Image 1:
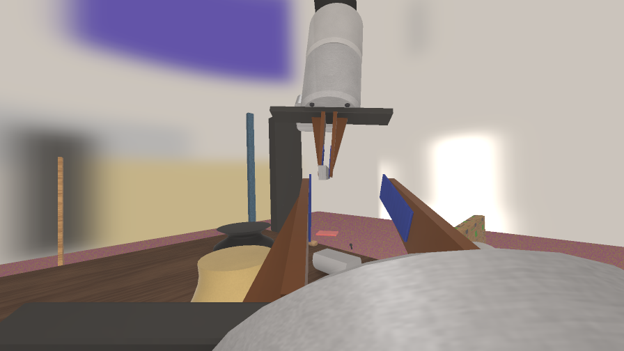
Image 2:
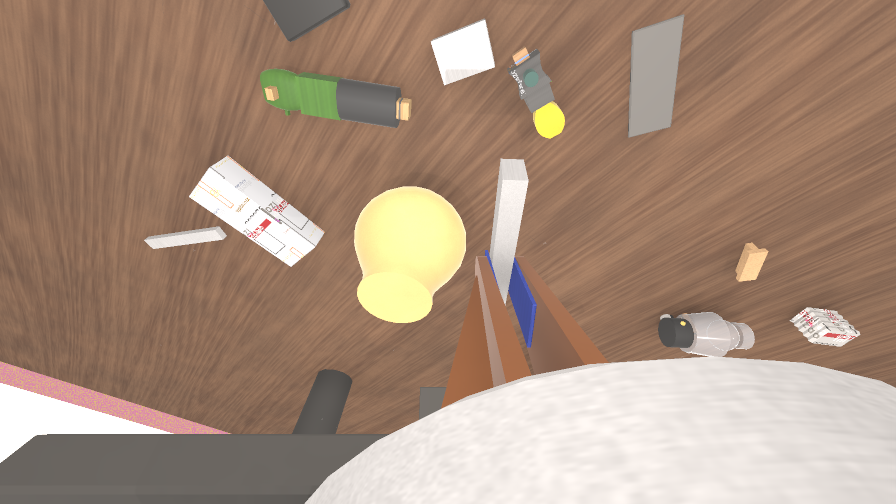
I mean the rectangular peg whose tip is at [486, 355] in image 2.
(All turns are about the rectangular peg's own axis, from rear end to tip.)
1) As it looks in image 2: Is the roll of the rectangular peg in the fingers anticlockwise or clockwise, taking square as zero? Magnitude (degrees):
clockwise, 5°
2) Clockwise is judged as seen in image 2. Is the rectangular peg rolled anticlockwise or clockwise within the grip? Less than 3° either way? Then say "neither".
clockwise
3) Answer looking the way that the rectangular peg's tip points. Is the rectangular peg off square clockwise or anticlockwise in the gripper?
clockwise
